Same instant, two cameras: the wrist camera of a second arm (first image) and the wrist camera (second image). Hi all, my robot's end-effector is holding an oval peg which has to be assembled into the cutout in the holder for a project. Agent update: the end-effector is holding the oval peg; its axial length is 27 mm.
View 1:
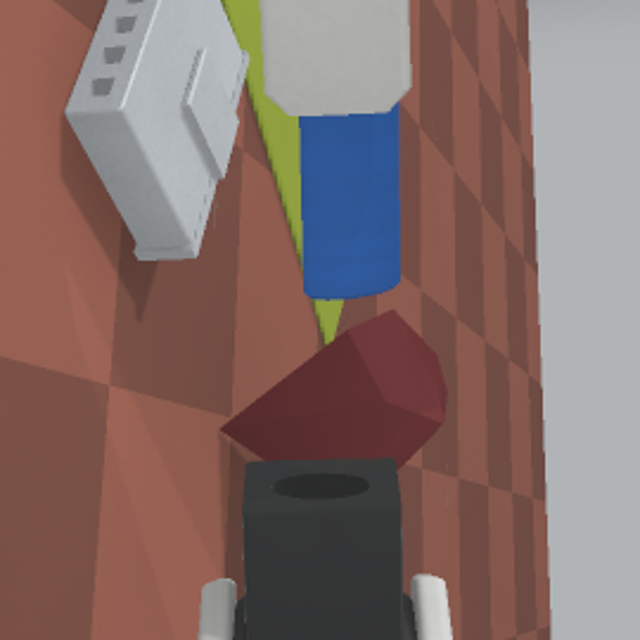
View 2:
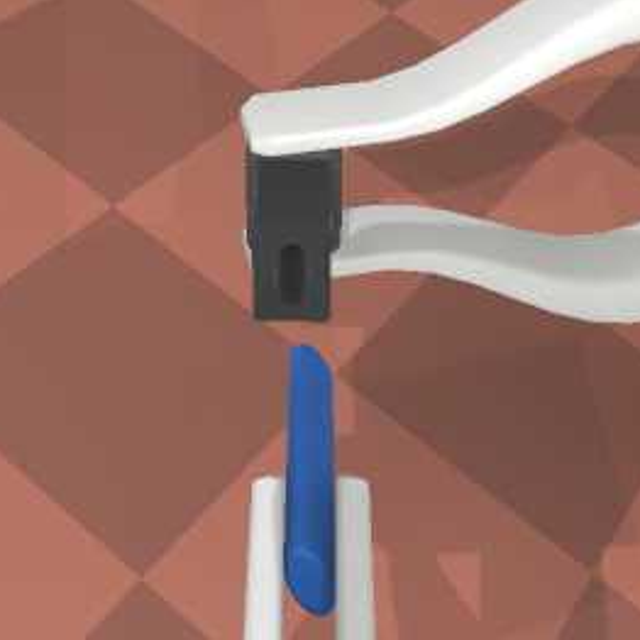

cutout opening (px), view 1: [321, 486]
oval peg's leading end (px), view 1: [352, 291]
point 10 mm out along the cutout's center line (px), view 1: [319, 384]
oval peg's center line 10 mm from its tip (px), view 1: [350, 180]
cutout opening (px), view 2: [291, 274]
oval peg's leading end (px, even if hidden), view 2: [311, 372]
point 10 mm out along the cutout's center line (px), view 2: [290, 331]
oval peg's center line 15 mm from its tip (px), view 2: [310, 483]
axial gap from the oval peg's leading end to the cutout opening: 19.8 mm
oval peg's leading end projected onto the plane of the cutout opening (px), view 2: [312, 253]
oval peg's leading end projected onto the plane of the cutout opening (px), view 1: [356, 500]

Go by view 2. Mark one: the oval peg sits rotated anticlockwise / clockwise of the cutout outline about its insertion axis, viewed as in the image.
anticlockwise

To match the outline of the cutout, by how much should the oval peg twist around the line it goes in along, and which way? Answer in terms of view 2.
Clockwise, 18°.

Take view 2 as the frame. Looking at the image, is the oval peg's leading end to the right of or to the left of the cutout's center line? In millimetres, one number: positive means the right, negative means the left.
2.5

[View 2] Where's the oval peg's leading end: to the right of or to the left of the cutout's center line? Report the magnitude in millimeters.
2.5 mm right

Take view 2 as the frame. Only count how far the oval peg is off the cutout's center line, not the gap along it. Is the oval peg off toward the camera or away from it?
toward

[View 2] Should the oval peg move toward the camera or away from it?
away

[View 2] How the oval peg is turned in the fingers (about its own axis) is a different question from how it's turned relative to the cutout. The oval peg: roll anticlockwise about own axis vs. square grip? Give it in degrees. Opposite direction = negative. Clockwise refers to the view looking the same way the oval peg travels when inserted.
18
